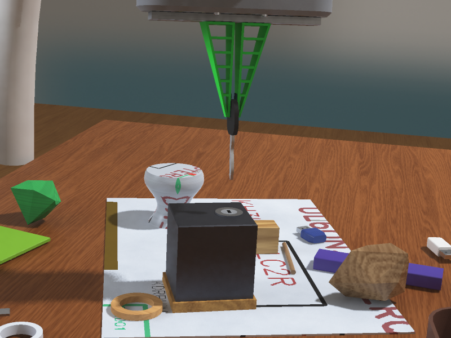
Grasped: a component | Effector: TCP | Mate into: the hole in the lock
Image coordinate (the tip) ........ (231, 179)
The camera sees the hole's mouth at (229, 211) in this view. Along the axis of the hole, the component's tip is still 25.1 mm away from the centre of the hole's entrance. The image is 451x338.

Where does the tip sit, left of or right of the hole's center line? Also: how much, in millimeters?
0.5 mm right
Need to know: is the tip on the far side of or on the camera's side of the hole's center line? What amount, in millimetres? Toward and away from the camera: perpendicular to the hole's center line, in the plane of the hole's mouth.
Can't tell exactly from this view: somewhere between 6.0 mm to the camera's side and 5.0 mm to the far side. A closer look or another angle would help.
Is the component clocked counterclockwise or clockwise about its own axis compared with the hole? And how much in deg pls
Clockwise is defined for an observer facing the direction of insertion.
Can't tell exactly from this view: somewhere between 43 deg clockwise and 13 deg counterclockwise. A closer look or another angle would help.
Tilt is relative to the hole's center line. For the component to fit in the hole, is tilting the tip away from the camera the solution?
Yes
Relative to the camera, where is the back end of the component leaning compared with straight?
Away from the camera
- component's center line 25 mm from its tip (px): (232, 146)
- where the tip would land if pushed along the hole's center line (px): (229, 211)
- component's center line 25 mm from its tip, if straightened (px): (233, 146)
